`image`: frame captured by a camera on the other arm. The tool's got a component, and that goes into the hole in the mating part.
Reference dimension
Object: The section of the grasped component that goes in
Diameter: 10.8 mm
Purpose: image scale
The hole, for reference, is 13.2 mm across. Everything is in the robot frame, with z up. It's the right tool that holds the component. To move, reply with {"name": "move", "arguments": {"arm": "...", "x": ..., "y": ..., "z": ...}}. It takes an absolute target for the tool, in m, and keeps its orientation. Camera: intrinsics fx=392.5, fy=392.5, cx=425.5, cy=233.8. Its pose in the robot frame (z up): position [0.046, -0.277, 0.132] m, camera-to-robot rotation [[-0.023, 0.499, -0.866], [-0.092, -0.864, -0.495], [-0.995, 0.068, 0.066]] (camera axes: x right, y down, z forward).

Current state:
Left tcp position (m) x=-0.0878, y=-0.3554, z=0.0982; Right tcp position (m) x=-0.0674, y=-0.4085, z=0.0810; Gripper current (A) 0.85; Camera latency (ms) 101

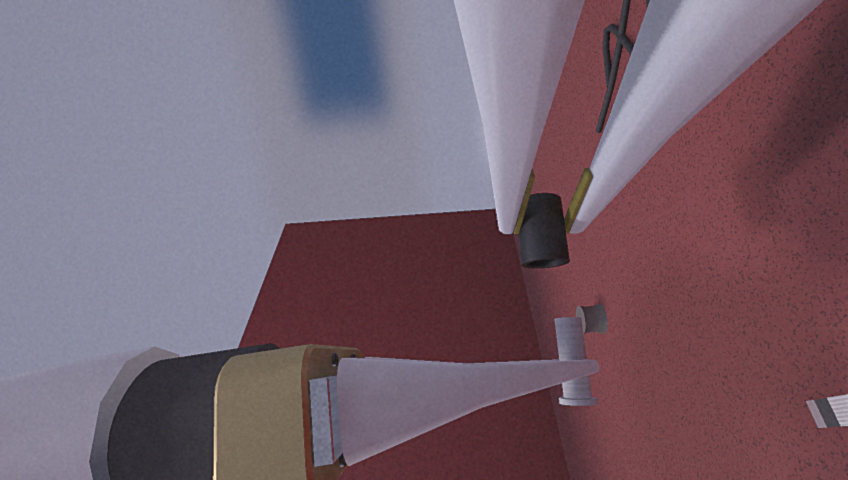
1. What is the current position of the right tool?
x=-0.0674, y=-0.4085, z=0.0810
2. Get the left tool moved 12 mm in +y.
{"name": "move", "arguments": {"arm": "left", "x": -0.0878, "y": -0.3434, "z": 0.0982}}
